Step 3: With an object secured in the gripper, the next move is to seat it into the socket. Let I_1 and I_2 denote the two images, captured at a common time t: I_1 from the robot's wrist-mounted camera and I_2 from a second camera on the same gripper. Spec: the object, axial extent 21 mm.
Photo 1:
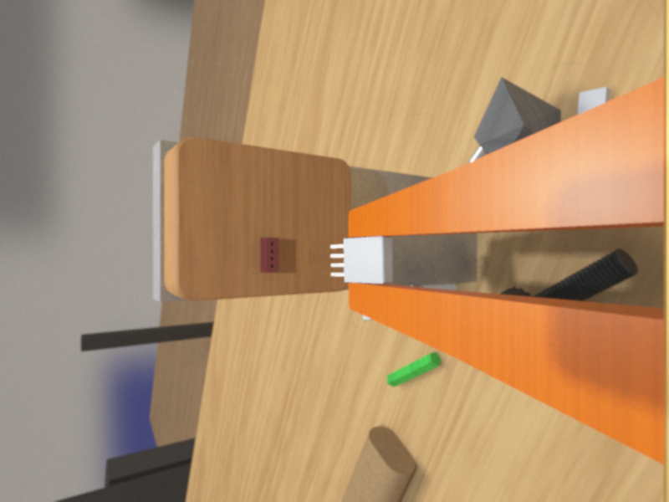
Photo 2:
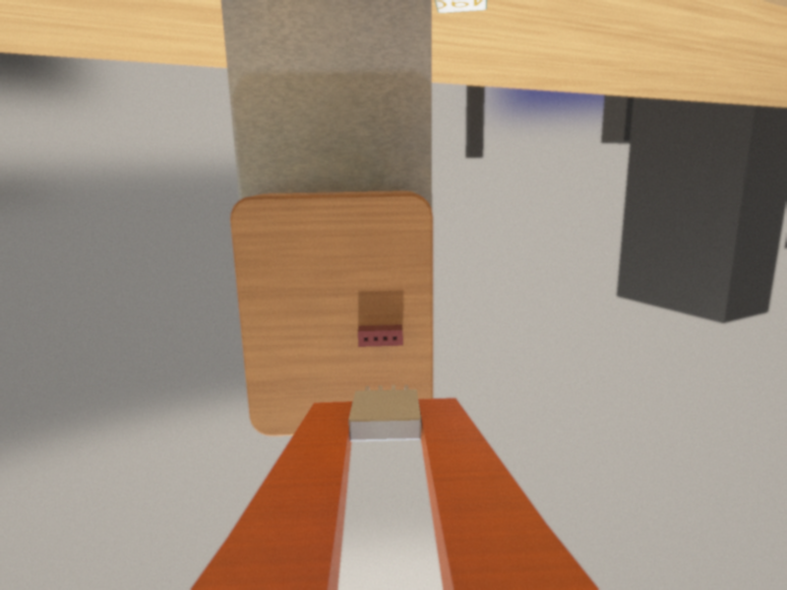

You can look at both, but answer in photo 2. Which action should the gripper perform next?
Swing the object's tail end 6° away from the viewer, pivoting on its tip. Move the object 1 mm to the left and 2 mm away from the viewer. Then slide it straight in.
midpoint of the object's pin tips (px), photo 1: (332, 260)
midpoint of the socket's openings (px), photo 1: (272, 255)
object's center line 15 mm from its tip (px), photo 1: (370, 259)
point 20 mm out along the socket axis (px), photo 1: (301, 255)
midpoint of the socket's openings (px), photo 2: (380, 338)
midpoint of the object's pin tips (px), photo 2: (386, 387)
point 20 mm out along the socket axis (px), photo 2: (380, 367)
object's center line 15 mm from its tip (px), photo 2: (385, 415)
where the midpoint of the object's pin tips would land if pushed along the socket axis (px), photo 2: (384, 332)
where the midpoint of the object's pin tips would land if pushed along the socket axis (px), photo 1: (276, 258)
